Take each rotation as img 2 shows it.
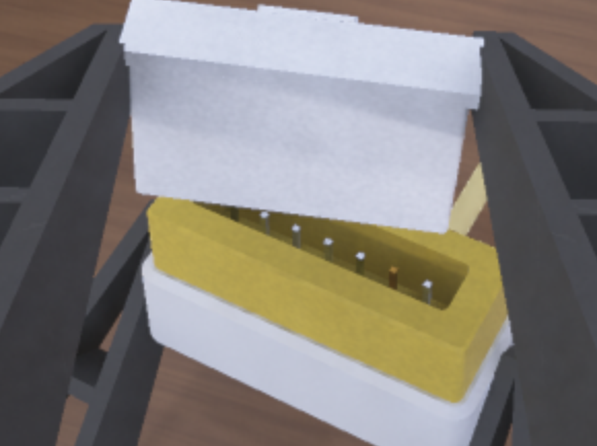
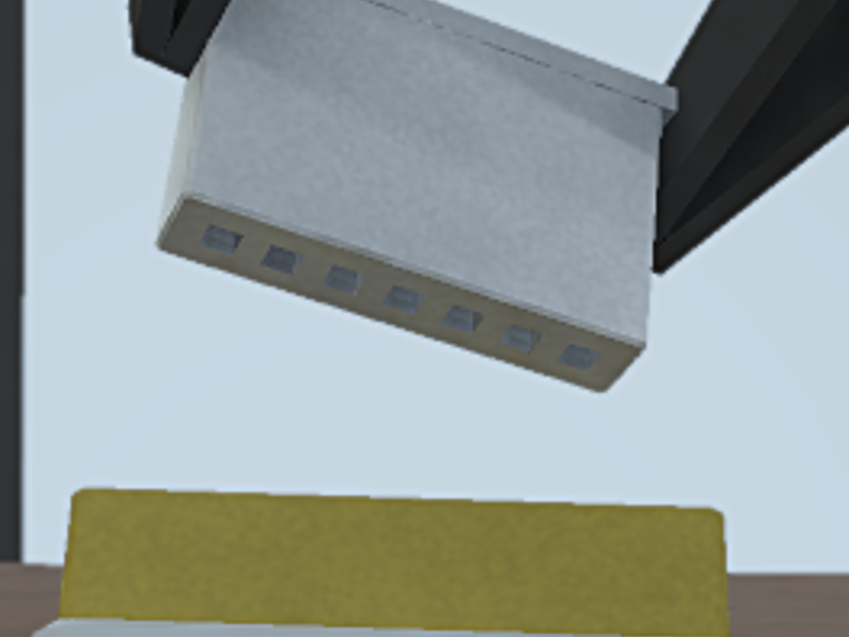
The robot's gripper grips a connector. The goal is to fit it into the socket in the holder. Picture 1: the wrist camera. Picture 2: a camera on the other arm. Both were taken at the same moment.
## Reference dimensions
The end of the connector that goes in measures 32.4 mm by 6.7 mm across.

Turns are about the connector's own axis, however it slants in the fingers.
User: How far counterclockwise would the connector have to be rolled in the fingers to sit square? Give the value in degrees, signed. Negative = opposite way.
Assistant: -7

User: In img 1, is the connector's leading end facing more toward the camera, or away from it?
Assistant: away

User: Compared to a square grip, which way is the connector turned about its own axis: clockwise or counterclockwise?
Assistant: counterclockwise
